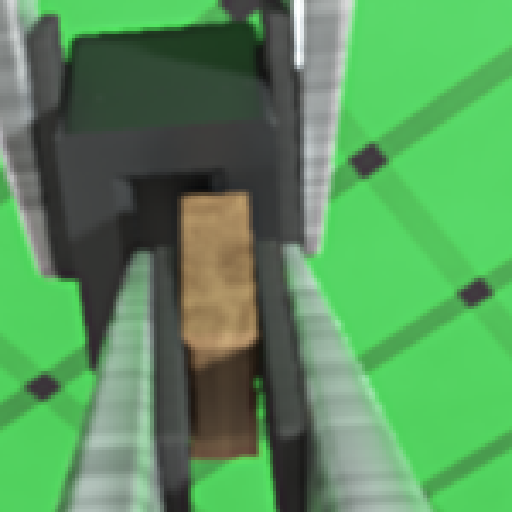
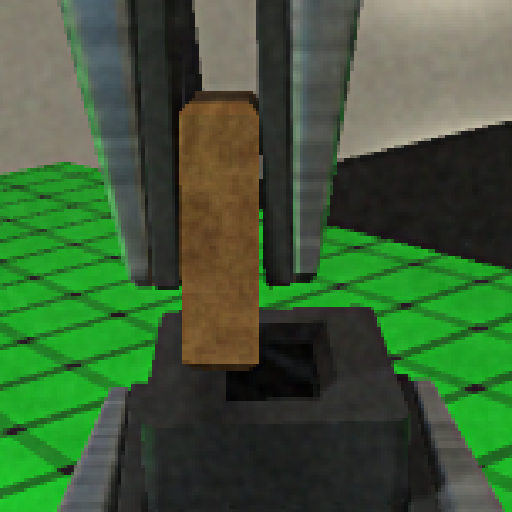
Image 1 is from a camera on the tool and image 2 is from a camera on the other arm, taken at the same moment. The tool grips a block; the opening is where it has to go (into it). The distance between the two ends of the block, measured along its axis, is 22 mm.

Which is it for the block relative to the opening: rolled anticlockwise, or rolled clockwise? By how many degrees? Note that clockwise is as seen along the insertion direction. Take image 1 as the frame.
clockwise, 1 deg

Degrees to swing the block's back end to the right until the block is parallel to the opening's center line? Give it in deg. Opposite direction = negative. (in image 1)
+2

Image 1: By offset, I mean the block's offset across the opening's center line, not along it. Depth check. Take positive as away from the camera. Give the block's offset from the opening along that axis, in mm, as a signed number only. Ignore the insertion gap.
-1.5

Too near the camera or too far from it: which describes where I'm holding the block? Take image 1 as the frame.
Too near the camera.

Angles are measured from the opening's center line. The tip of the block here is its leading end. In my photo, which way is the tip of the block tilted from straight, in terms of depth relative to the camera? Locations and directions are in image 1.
Toward the camera

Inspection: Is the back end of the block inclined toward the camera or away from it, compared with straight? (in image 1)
The back end is inclined 3° away from the camera.

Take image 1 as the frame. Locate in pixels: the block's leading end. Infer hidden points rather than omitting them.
(218, 252)

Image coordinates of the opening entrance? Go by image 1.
(177, 257)

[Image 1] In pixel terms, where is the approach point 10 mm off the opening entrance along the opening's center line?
(179, 314)

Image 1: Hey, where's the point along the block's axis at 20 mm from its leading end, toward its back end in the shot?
(222, 386)

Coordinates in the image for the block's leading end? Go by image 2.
(223, 347)

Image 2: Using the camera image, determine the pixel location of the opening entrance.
(271, 358)

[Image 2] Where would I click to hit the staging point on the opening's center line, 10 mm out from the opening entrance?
(268, 254)

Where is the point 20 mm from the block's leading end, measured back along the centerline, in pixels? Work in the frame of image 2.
(222, 125)

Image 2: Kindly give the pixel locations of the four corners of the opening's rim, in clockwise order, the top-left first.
(225, 329), (311, 327), (323, 391), (223, 394)

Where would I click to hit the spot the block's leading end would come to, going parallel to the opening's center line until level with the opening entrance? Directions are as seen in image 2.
(224, 365)

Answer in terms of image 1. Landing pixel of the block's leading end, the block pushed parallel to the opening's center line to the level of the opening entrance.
(217, 243)
